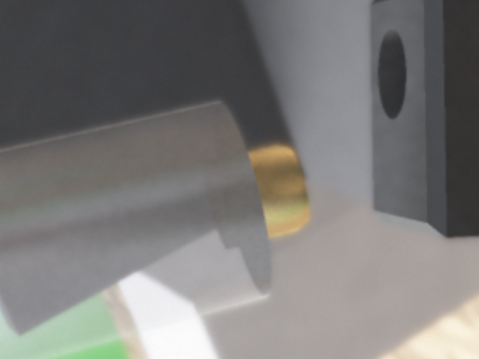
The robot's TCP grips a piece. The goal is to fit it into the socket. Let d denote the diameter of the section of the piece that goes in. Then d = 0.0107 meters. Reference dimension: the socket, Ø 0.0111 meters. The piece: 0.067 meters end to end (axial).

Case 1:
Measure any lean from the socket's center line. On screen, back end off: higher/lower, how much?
Lower, 12°
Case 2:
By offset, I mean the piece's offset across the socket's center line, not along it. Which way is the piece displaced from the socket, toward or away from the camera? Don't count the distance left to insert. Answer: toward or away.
away
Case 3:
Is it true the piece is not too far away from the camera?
No
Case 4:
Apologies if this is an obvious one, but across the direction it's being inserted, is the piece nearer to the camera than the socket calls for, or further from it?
further
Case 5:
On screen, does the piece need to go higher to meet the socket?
Yes
